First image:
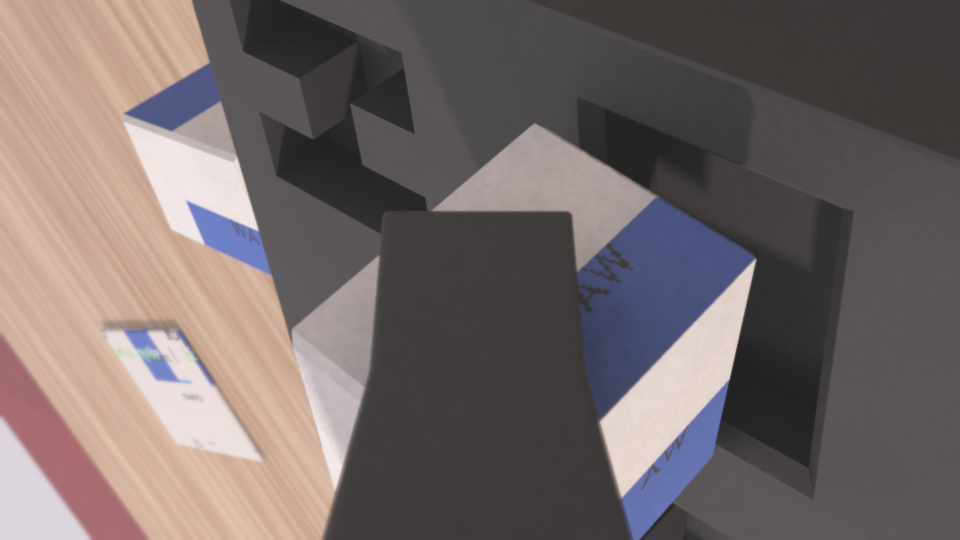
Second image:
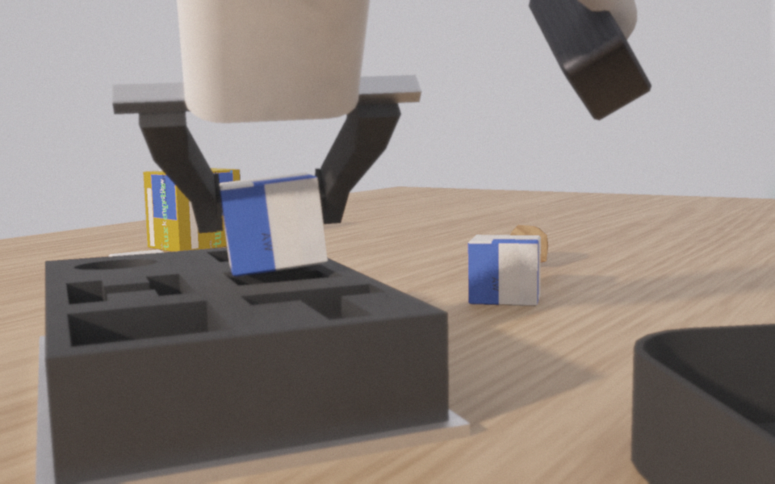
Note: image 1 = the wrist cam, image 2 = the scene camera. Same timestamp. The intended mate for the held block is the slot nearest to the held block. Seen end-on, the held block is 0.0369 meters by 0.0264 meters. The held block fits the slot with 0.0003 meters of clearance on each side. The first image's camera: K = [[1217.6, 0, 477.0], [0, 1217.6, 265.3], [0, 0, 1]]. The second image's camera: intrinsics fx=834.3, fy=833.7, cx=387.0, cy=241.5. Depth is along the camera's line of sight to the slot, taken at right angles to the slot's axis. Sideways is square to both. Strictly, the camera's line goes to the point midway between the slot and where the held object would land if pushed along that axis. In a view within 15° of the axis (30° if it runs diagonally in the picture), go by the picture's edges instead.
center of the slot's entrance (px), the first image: [699, 306]
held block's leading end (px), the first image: [634, 295]
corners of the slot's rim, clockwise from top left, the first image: [592, 118], [831, 219], [798, 479], [603, 369]
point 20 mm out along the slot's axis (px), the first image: [581, 422]
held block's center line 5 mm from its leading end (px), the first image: [605, 324]
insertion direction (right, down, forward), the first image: [0.67, -0.55, 0.50]
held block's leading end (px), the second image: [277, 264]
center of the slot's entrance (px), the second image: [281, 274]
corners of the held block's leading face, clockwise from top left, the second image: [232, 266], [316, 254], [325, 263], [235, 276]
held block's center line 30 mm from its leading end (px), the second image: [267, 191]
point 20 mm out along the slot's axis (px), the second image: [280, 224]
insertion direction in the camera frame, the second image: [0.02, 0.99, 0.14]
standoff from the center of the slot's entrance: 2.8 mm
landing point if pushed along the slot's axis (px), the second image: [278, 271]
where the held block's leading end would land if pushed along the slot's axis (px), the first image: [650, 281]
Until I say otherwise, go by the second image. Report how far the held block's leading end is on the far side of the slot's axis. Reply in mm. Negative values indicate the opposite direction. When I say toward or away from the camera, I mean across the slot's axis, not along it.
6.2
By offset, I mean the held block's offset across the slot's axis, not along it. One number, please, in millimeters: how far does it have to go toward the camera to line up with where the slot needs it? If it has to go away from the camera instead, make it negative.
+6.2 mm
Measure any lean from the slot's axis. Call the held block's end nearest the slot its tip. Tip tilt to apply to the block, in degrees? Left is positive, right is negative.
+5.4°
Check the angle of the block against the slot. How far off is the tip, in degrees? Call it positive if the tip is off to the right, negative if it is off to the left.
+5.4°
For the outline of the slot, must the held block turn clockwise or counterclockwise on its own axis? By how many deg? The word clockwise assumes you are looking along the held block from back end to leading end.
counterclockwise, 9.1°
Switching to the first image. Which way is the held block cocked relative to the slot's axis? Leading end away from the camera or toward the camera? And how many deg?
toward, 5.1°
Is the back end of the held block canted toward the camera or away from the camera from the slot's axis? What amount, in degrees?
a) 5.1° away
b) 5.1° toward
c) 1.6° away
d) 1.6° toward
a
